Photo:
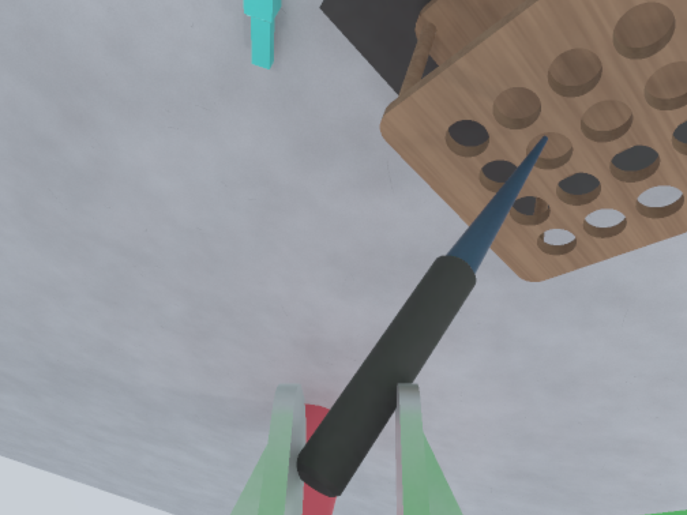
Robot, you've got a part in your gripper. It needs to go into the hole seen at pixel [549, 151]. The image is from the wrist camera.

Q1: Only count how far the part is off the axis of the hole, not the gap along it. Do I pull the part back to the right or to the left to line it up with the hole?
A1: right
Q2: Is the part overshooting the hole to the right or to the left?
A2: left
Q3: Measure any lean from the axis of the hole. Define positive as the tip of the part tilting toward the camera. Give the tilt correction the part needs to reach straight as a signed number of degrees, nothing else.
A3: 3
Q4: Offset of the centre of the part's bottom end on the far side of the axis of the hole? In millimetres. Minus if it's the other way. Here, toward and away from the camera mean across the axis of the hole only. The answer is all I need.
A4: -8.7
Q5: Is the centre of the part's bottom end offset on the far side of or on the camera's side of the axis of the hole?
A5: camera's side
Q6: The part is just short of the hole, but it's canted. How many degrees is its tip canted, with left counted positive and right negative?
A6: -17°
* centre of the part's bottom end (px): (545, 138)
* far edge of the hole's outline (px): (546, 169)
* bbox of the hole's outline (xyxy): [526, 132, 572, 169]
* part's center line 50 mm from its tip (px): (460, 264)
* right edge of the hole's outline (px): (572, 152)
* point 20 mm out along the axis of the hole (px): (542, 201)
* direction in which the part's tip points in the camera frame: [0.52, -0.75, 0.42]
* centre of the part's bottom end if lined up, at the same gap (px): (547, 165)
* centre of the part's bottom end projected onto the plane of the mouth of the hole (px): (547, 124)
